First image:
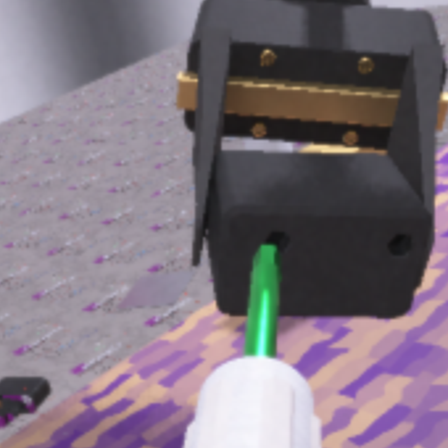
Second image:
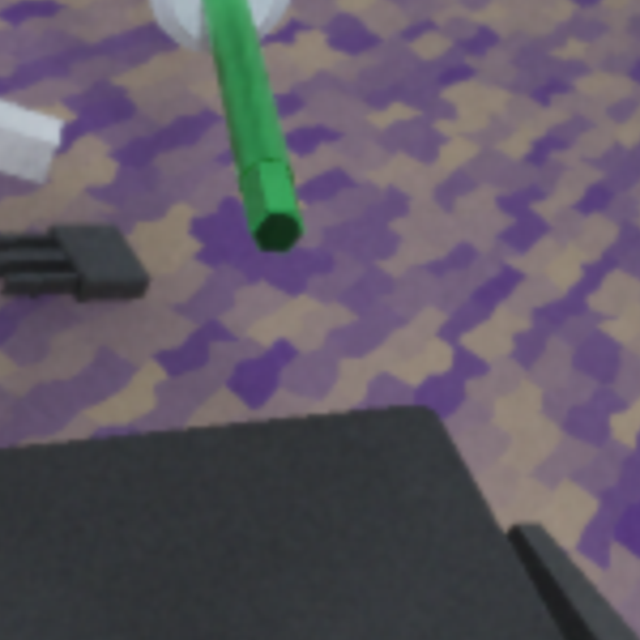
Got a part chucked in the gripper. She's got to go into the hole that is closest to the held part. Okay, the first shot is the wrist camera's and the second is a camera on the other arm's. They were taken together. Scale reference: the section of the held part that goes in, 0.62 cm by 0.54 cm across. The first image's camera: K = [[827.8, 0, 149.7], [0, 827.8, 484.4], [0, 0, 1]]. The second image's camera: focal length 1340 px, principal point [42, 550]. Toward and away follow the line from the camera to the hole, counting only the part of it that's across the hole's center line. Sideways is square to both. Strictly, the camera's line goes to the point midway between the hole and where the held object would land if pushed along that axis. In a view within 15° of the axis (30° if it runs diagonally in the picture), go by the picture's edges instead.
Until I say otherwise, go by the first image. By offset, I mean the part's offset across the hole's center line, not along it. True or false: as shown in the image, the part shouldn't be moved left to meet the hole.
True

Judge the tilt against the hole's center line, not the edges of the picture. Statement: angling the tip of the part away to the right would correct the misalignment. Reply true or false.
false

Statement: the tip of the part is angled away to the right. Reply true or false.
true

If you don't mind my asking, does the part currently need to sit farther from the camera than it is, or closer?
farther

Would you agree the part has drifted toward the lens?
Yes
